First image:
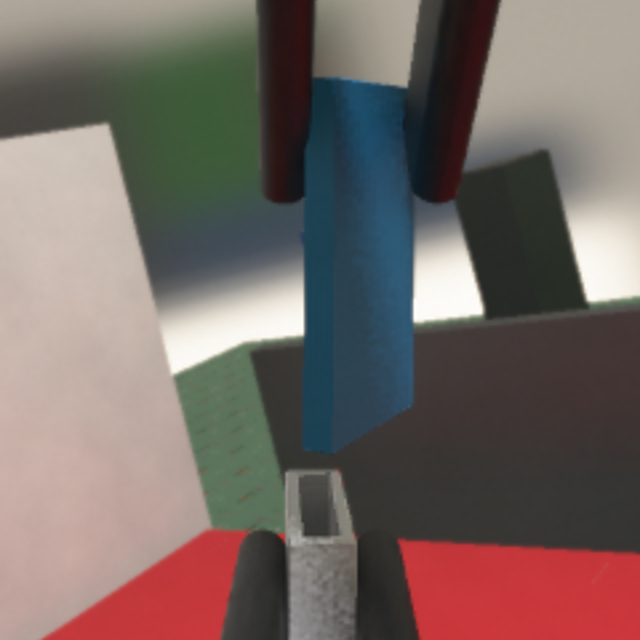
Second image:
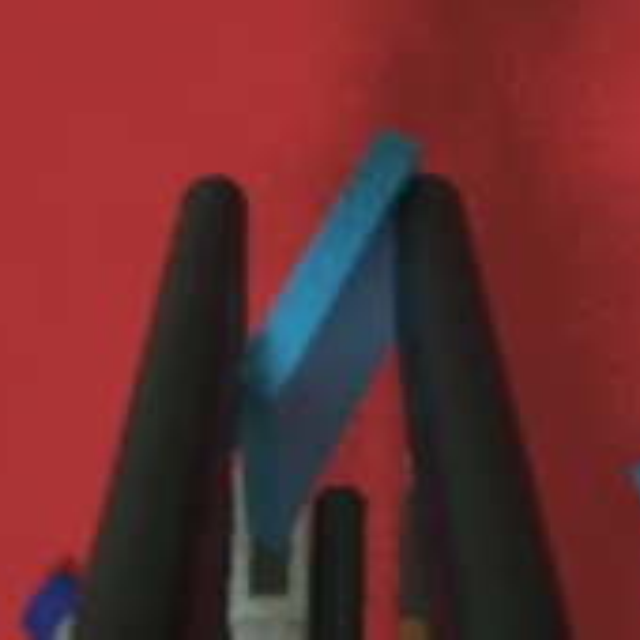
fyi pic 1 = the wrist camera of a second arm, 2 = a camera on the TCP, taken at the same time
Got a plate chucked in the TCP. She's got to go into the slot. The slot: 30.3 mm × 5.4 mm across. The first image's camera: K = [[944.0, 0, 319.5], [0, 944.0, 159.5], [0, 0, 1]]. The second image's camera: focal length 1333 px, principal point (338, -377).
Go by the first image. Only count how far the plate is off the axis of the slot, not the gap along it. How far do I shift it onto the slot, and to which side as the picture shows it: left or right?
7.2 mm to the left
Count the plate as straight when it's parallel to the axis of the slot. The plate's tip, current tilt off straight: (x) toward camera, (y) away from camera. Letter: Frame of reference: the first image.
y
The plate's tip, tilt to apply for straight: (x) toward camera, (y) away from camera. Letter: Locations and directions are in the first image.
x
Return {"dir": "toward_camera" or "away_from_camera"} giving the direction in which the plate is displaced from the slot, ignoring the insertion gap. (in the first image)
{"dir": "away_from_camera"}
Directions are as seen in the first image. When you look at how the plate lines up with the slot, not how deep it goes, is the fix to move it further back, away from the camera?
No
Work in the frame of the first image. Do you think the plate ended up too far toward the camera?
No
